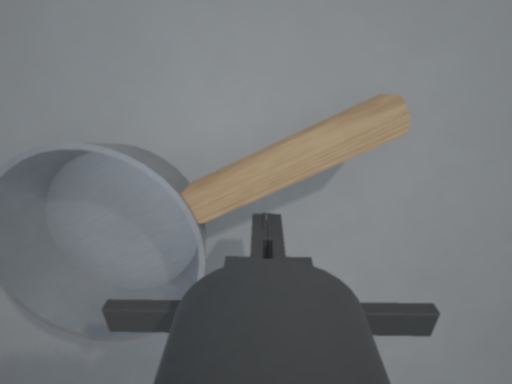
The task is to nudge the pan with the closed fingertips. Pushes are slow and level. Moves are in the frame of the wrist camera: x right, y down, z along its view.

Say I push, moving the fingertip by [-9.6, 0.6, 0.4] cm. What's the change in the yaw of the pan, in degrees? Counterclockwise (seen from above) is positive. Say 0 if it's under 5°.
0

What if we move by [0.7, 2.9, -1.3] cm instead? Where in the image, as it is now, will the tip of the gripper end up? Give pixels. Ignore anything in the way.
[280, 280]

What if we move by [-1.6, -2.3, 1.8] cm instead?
[242, 189]
